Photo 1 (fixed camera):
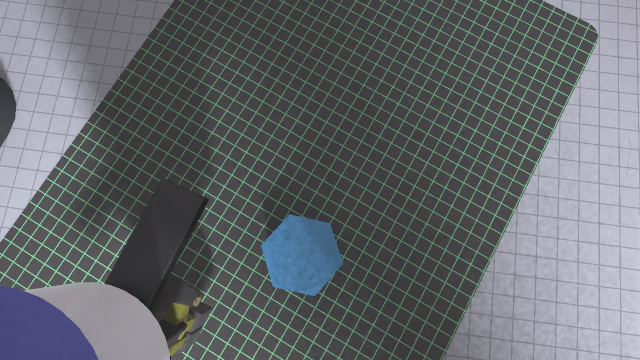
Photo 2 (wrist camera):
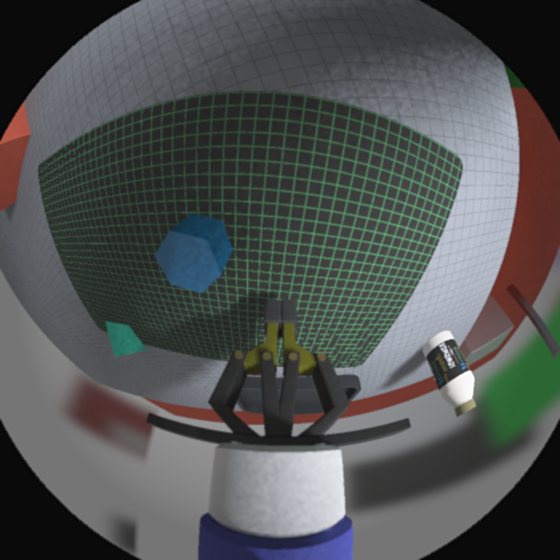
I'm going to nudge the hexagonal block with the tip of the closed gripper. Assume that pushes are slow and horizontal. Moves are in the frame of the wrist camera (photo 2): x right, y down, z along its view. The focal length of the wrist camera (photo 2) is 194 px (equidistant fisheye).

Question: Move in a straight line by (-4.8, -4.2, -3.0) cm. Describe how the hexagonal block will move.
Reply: It slides, and turns counterclockwise by about 50° (seen from above).

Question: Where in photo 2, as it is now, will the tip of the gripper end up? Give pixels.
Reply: (201, 244)

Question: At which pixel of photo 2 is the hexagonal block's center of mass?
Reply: (195, 252)

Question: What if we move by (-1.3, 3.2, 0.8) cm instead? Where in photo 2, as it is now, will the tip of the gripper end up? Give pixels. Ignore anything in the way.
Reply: (264, 346)

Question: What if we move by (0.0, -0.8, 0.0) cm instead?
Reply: (281, 297)

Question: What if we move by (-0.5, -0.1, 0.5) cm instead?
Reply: (274, 306)

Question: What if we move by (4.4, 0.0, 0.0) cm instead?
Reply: (340, 307)

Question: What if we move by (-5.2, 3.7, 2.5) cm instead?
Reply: (223, 343)
